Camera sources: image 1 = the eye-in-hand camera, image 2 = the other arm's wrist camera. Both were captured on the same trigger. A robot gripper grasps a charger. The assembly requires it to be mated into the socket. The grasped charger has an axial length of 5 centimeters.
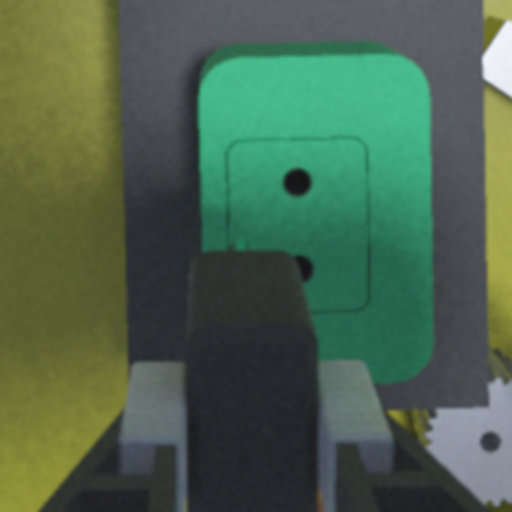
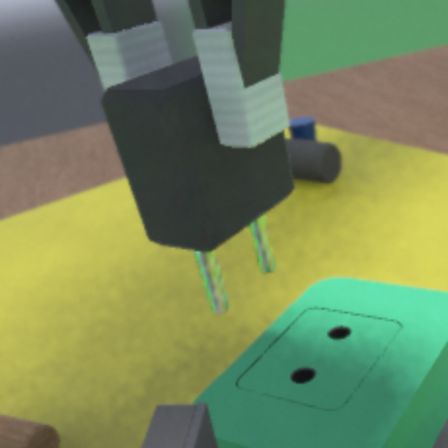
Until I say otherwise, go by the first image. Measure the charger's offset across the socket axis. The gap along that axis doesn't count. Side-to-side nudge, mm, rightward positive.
14 mm

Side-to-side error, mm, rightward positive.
-14 mm

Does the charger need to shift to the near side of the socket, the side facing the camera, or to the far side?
near

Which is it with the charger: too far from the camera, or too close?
Too far from the camera, 4 mm.
